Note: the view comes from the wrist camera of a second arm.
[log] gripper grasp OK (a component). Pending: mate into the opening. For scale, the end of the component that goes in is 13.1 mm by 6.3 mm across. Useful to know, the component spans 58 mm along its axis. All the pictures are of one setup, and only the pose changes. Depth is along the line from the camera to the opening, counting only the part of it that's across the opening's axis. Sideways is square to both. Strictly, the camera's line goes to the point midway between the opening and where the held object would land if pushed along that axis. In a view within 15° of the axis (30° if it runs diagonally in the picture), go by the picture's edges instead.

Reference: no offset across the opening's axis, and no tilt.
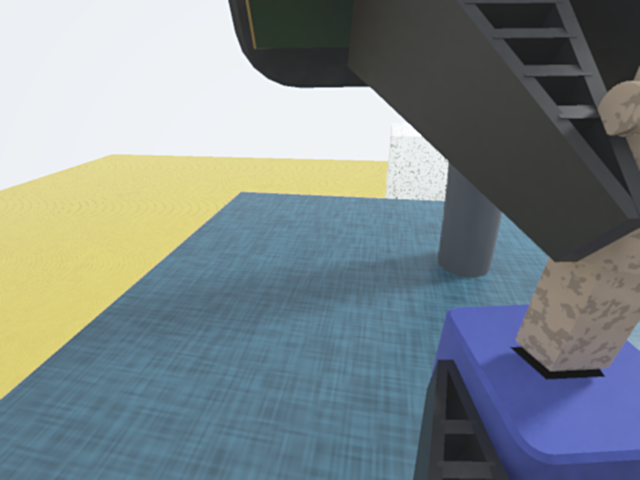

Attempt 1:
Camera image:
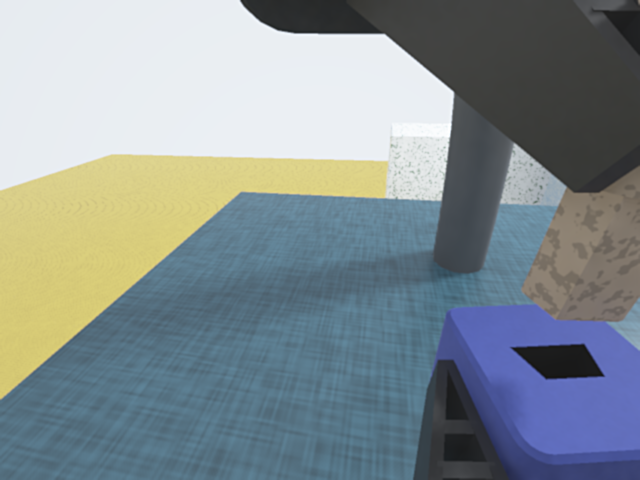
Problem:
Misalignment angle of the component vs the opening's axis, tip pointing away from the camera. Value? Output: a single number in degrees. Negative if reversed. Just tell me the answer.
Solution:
+1
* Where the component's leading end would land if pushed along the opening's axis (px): (548, 356)
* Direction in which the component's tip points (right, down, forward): [0.00, 0.85, 0.52]

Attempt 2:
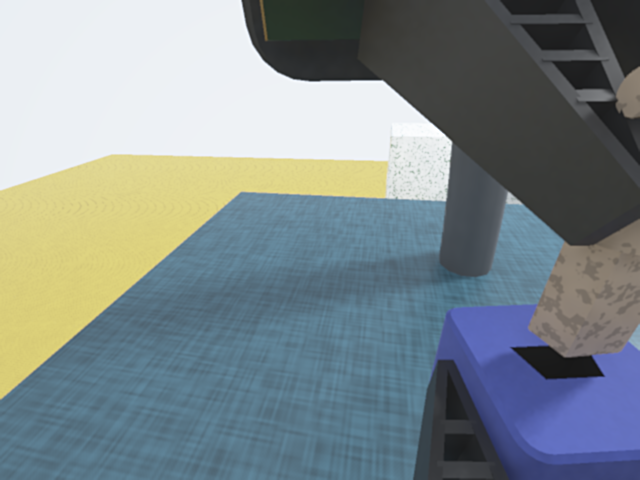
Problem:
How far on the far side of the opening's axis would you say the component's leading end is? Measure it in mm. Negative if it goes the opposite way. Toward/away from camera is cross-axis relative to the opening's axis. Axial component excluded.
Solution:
+2.8
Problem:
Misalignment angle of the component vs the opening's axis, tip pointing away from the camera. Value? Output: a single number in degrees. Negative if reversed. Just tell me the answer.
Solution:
0
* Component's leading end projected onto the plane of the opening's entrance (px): (569, 353)
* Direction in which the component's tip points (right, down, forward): [0.01, 0.87, 0.49]

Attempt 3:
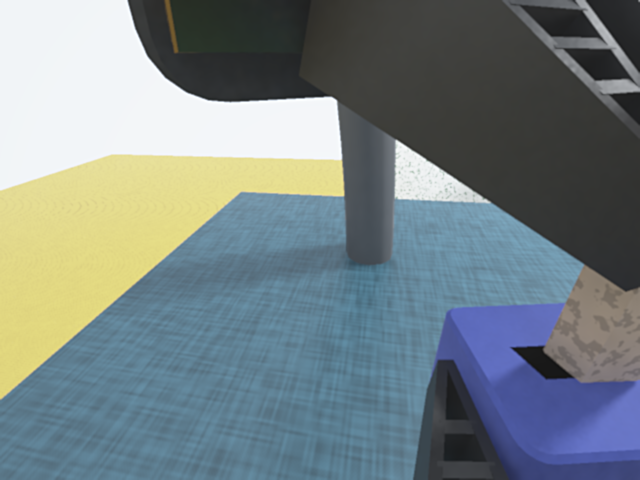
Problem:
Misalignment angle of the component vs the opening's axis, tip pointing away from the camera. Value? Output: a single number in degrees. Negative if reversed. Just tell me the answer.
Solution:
0
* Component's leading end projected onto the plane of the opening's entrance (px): (593, 366)
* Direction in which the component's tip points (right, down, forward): [0.01, 0.87, 0.49]

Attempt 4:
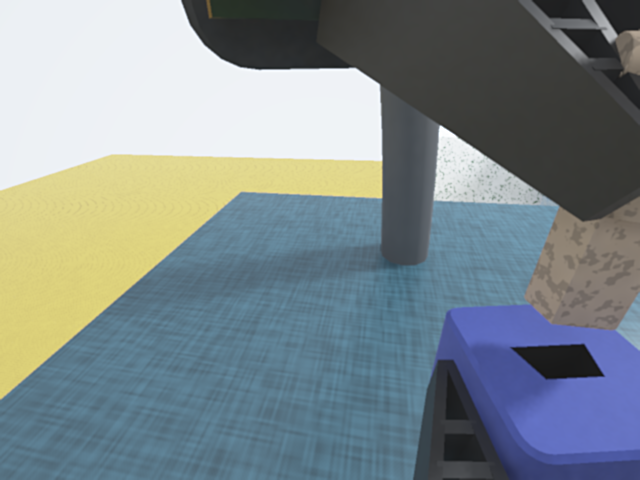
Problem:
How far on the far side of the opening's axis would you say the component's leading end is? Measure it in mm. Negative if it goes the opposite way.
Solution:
+4.8
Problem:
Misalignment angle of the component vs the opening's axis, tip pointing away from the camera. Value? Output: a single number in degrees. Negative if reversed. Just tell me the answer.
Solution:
0
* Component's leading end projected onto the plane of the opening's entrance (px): (558, 341)
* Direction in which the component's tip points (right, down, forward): [0.01, 0.87, 0.49]

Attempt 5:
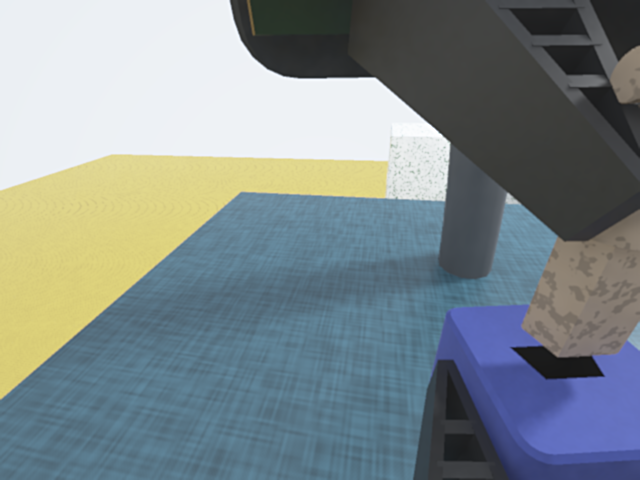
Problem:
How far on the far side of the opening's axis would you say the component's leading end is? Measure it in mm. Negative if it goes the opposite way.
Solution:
0.0
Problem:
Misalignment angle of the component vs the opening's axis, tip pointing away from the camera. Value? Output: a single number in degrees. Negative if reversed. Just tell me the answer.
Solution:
0
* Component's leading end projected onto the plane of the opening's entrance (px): (560, 361)
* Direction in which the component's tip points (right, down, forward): [0.01, 0.87, 0.49]

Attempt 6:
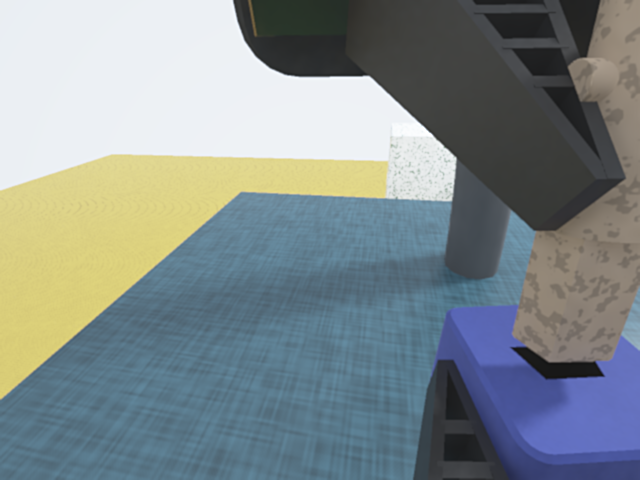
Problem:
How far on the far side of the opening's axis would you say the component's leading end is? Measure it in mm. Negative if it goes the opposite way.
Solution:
-2.0
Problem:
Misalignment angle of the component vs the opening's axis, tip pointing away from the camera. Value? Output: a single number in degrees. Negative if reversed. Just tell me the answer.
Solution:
-6
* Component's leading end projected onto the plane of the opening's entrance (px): (554, 366)
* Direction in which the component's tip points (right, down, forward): [0.02, 0.94, 0.34]

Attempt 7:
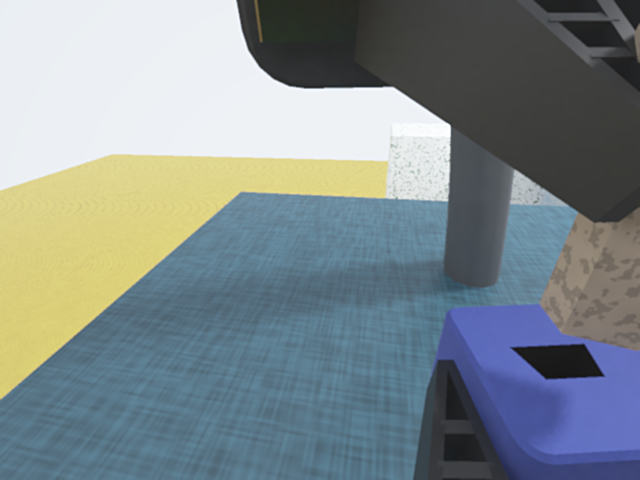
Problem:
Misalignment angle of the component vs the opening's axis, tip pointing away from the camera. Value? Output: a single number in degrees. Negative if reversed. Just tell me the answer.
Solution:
0
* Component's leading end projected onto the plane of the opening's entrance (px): (571, 363)
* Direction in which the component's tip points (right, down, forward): [0.01, 0.87, 0.49]
